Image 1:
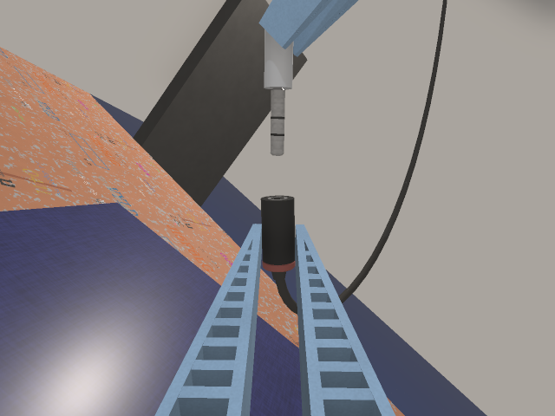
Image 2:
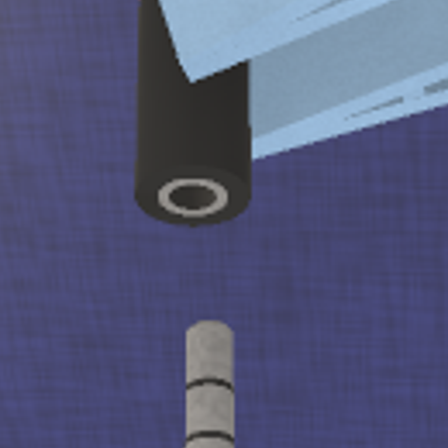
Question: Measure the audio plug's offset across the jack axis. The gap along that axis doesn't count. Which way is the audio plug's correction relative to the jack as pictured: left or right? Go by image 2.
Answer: Left

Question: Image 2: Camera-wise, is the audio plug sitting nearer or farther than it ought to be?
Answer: nearer

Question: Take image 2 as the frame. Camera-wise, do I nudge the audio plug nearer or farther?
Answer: farther
